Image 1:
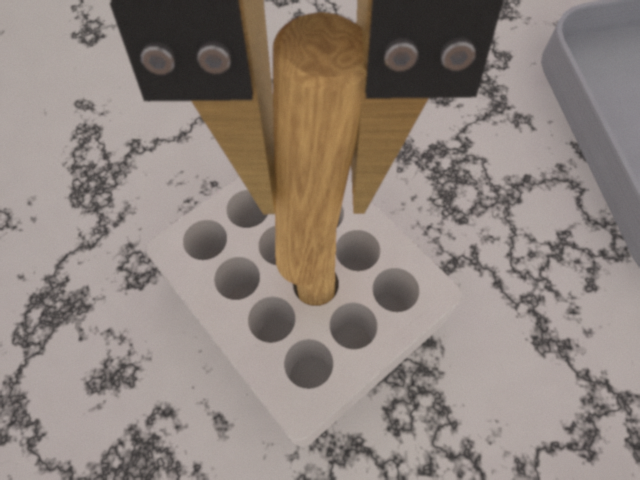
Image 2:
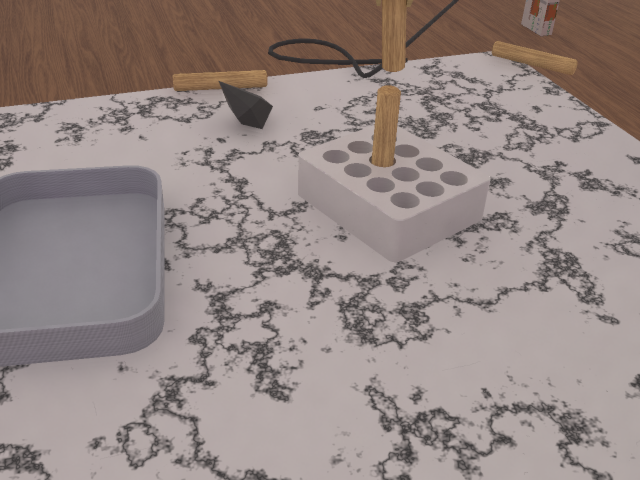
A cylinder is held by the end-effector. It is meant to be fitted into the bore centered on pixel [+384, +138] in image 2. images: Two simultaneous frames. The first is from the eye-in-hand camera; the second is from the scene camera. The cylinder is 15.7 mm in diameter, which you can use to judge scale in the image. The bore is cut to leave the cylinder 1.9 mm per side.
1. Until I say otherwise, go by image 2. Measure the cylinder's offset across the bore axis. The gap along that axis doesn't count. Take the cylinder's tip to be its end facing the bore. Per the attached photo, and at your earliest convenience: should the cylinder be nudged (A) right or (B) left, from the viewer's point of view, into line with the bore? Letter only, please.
B
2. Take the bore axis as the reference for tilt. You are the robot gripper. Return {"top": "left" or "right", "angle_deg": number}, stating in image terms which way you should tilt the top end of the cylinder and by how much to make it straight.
{"top": "right", "angle_deg": 5}
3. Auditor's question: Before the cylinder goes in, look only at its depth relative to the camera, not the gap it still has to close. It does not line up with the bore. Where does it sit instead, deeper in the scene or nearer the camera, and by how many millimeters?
Nearer the camera, 17.0 mm
